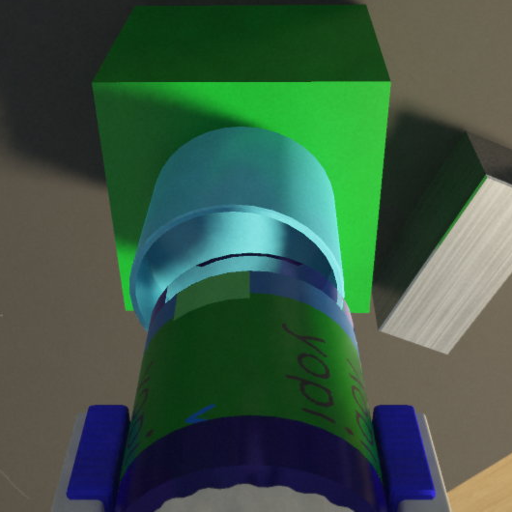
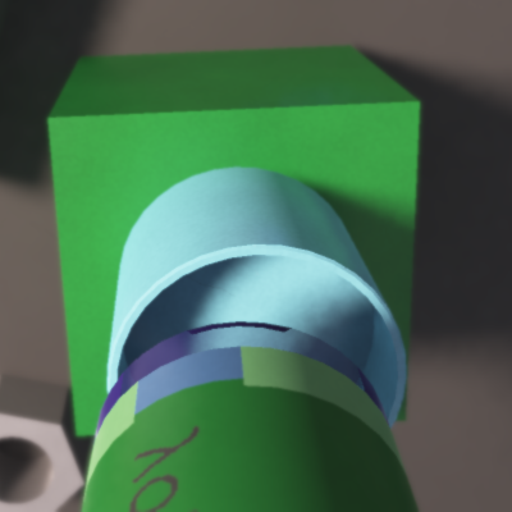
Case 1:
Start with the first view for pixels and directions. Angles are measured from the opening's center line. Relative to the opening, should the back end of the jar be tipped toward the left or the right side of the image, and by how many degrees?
Toward the left side, 2 degrees
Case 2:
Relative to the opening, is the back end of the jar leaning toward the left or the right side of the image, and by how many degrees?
Toward the right side, 2 degrees
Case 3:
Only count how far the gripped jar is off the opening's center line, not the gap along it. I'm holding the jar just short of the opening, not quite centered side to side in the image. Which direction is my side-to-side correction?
Leftward.
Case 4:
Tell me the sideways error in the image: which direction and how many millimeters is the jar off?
Right, 3.4 mm
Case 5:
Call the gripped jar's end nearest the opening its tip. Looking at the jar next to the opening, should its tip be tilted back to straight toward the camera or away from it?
Its tip should be tilted back toward the camera.
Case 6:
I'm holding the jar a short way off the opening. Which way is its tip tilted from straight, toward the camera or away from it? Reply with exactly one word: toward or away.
away
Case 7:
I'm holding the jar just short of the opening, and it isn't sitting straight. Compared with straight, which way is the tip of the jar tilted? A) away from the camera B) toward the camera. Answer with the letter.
A
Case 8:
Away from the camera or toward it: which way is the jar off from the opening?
toward
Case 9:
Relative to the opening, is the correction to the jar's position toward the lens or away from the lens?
Away from the lens
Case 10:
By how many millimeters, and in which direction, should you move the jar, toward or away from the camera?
1.1 mm away from the camera
